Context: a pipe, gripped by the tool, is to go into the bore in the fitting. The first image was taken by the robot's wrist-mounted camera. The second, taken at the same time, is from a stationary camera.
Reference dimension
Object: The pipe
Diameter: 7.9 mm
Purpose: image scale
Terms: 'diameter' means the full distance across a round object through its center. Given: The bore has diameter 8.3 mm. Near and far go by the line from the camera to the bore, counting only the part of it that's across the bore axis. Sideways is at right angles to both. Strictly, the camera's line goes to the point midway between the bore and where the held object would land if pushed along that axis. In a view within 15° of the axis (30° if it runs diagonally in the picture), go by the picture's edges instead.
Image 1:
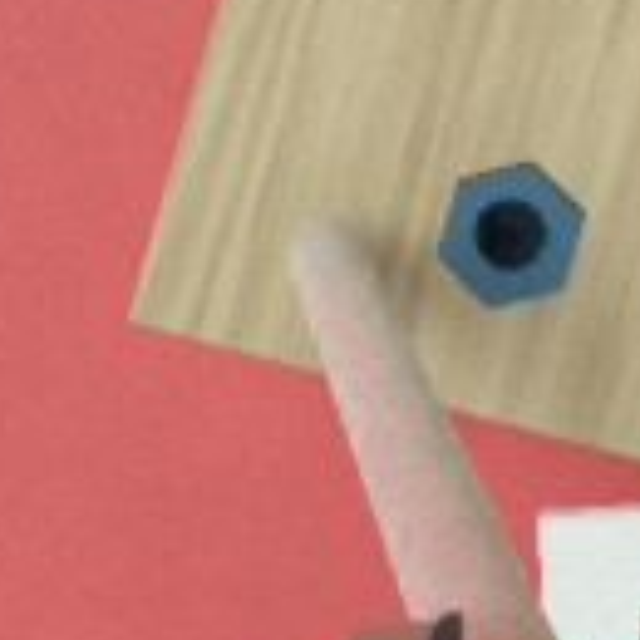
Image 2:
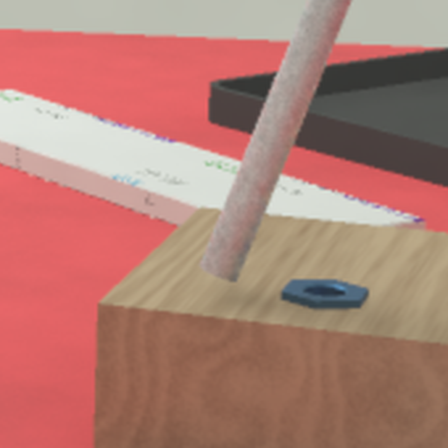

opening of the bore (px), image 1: (509, 237)
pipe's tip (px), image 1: (323, 249)
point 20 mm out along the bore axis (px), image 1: (485, 297)
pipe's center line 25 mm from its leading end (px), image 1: (353, 320)
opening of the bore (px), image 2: (324, 289)
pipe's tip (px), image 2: (218, 273)
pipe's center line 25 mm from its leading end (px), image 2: (266, 156)
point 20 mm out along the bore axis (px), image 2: (328, 189)
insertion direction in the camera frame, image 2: [-0.02, 0.99, 0.11]
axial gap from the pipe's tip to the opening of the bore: 3 mm
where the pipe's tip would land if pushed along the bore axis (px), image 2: (217, 286)
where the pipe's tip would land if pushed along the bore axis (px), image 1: (328, 242)
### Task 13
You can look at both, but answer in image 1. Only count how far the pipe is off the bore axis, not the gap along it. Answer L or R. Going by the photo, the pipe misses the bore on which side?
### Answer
L
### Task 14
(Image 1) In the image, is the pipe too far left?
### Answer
Yes
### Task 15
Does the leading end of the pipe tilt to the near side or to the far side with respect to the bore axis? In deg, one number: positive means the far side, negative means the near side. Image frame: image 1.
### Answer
11
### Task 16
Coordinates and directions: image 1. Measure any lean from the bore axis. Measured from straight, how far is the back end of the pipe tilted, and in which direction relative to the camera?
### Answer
11°, toward the camera
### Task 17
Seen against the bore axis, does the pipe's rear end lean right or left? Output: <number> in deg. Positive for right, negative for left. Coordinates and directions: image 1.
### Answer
17
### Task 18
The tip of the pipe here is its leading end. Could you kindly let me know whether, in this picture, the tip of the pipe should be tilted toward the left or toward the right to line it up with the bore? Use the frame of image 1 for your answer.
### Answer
The tip should be tilted toward the right.
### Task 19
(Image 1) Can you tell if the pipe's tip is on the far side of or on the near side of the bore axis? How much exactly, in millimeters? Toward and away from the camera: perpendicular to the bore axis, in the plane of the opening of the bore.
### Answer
far side, 11 mm
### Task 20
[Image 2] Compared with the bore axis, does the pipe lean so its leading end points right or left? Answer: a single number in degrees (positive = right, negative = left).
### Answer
-20
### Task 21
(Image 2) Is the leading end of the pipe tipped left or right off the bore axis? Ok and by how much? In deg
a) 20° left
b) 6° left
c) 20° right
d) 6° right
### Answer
a
